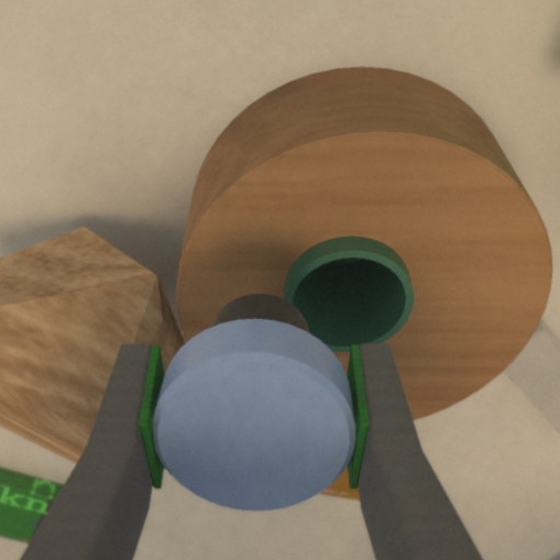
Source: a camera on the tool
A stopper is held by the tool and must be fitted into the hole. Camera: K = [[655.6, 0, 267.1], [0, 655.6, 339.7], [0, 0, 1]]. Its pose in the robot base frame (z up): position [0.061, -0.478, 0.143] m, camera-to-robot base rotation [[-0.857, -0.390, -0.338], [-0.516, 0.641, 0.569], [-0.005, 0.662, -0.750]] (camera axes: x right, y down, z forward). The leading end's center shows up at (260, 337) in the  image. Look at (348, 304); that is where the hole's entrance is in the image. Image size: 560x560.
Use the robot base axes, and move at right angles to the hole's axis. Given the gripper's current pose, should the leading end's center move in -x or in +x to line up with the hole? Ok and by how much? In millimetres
14.7 mm -x
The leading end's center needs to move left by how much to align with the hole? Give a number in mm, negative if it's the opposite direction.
-17.9
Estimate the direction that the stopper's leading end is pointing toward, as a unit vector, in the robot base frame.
[-0.11, 0.14, -0.98]
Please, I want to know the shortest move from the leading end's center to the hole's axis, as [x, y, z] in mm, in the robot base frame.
[-14.7, -10.1, 0.0]
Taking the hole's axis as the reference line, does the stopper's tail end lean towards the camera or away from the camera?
Towards
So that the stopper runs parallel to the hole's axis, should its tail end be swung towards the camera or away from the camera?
Away
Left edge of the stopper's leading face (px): (211, 339)
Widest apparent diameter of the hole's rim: 114 px
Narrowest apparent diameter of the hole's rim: 88 px
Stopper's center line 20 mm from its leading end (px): (256, 398)
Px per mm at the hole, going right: 5.0
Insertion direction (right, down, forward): [0.01, -0.66, 0.75]
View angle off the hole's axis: 39 degrees
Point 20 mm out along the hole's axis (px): (358, 373)
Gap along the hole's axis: 8.9 mm
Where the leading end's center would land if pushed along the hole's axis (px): (260, 308)
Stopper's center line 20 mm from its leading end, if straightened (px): (258, 414)
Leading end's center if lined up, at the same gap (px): (352, 333)
